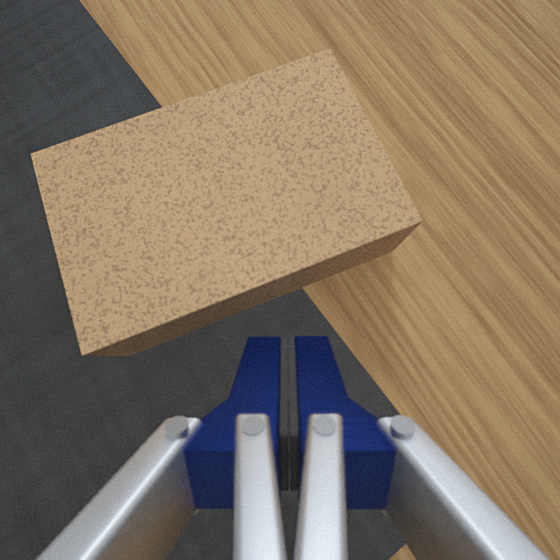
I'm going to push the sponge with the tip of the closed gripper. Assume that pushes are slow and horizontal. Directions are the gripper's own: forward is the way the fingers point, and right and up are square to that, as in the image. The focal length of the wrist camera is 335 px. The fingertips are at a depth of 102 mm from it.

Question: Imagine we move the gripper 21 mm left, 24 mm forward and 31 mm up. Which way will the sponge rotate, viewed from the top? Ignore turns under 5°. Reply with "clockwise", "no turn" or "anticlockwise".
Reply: clockwise
